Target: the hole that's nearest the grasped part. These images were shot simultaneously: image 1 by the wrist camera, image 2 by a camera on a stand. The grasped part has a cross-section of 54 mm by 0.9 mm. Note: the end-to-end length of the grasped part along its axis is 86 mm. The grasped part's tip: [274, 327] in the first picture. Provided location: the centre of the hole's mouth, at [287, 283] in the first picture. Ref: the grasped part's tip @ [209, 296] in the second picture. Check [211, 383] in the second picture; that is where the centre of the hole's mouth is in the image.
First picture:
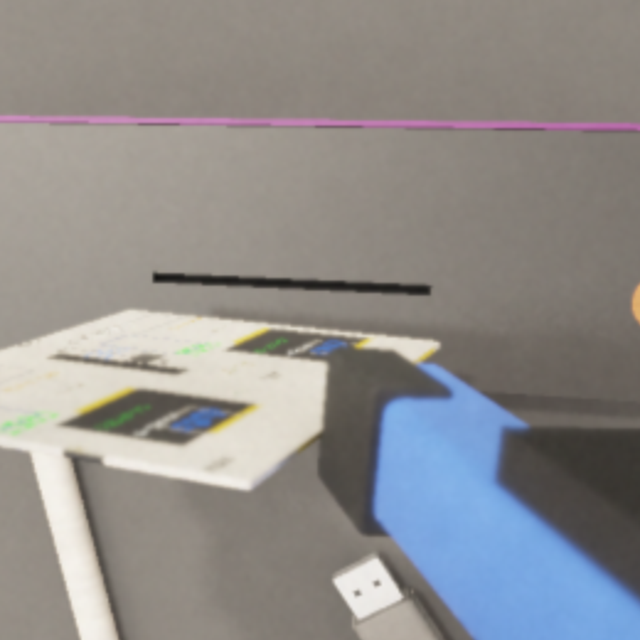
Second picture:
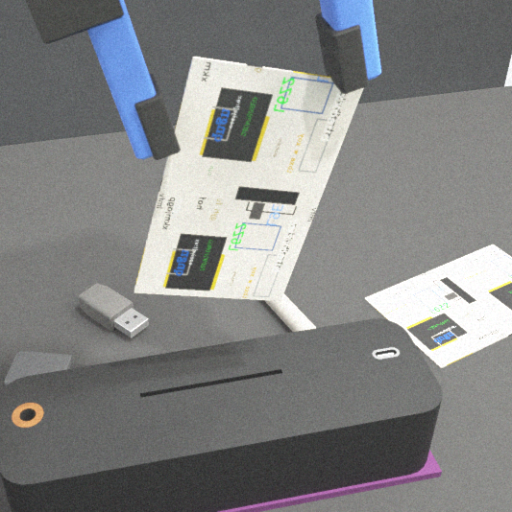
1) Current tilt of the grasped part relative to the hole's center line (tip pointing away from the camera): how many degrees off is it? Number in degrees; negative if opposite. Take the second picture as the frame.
-3
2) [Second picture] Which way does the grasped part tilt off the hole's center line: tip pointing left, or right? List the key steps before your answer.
Tip at [209, 296]
50 mm back along its center line: [248, 175]
If it were straight, that would be at [206, 176]
The difference has a component of 42.4 px right
At about 3.21 px/mm, that's 42.4 / 3.21 = 13.2 mm
Its tail end leans asin(13.2 / 50) = 15° that way, so its tip points left
Final answer: Left
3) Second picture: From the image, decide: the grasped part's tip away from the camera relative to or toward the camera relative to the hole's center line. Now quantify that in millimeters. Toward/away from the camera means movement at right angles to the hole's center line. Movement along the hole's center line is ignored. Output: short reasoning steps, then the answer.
Tip at [209, 296], hole at [211, 383]
Gap along the axis ≈ 42.5 mm
Pushed straight in, it lands at [211, 379]
Its miss has a component of 3.3 px away from the camera
Scale that way ≈ 1.97 px/mm
Offset = 3.3 / 1.97 = 1.7 mm
Final answer: 1.7 mm away
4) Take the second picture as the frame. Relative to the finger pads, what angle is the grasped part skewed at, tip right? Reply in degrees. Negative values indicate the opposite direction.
-29
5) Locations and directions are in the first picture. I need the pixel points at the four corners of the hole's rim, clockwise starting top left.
[154, 272], [430, 285], [429, 295], [153, 282]
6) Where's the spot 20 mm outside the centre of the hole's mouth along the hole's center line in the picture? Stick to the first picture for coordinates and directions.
[282, 298]
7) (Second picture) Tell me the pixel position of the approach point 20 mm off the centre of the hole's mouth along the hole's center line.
[211, 345]
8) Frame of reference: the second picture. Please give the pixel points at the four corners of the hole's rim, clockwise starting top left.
[140, 393], [280, 369], [282, 373], [141, 397]
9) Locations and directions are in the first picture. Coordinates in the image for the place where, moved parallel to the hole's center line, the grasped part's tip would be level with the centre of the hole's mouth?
[286, 292]
